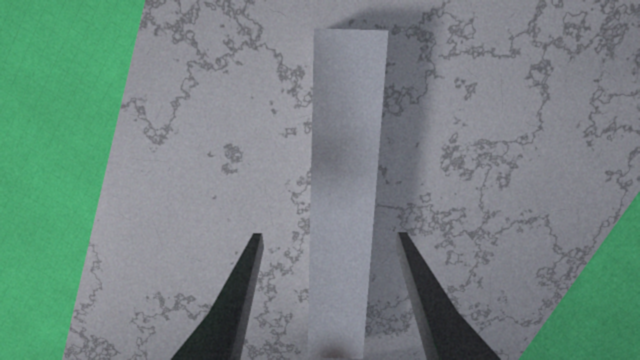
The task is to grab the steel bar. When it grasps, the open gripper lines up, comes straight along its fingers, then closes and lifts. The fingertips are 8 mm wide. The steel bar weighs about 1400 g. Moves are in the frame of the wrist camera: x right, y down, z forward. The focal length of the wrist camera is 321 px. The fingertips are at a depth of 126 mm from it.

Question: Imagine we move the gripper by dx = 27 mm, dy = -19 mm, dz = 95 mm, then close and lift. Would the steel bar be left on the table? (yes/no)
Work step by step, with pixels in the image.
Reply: Open fingertips: (327, 186) and (403, 186)
Their height above the table: 4 mm
Way in: a finger hits the steel bar at (324, 204).
Answer: yes

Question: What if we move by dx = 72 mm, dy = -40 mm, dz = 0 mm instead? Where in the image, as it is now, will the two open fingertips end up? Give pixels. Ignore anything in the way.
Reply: (446, 137) and (580, 136)

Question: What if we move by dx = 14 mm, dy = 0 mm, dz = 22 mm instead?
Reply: (302, 230) and (415, 229)

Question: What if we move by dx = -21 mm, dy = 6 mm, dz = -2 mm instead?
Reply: (207, 254) and (341, 253)

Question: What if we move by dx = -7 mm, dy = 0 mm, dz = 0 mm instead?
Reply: (244, 239) and (377, 238)

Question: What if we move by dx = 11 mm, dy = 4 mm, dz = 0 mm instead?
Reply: (291, 250) and (424, 249)

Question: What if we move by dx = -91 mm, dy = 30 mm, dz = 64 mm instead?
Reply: (128, 270) and (216, 270)

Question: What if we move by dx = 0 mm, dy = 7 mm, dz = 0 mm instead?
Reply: (263, 256) and (396, 255)

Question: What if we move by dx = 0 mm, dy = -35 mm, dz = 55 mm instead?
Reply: (280, 159) and (372, 158)
